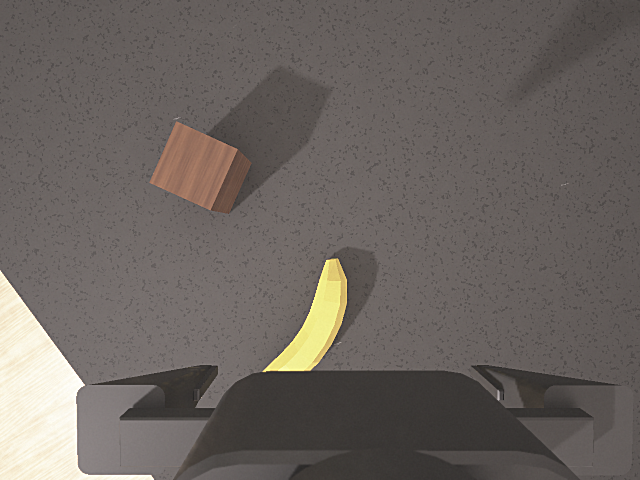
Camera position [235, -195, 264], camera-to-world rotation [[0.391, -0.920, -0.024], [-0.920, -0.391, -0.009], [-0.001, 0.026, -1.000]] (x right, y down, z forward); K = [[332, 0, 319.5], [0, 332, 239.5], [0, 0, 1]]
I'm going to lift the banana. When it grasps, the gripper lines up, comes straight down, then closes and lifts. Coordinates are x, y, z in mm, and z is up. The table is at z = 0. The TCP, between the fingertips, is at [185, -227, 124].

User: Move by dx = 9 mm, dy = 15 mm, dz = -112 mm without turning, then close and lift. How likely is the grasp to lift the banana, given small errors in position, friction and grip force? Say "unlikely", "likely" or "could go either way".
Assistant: could go either way
